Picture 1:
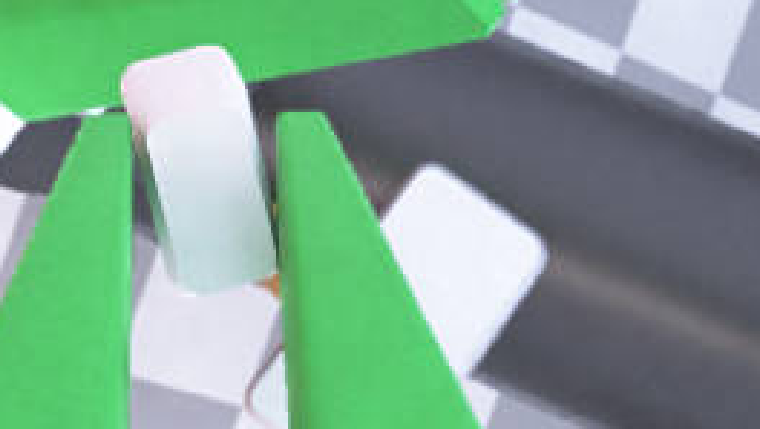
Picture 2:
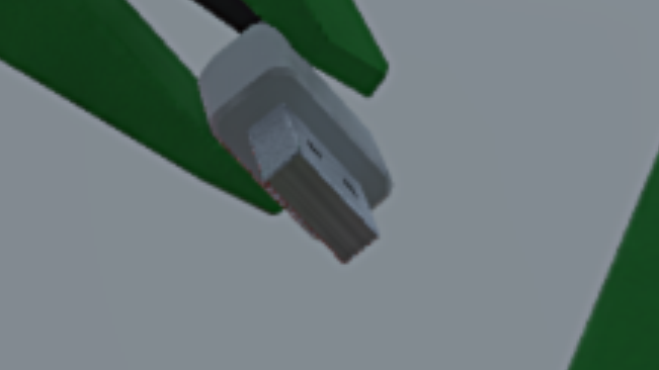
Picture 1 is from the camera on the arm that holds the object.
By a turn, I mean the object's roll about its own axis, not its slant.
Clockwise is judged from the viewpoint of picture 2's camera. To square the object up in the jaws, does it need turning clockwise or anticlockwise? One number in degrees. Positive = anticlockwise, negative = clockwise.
13.0
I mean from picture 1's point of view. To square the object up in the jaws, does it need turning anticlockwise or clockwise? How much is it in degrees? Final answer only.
Clockwise, 13.0°
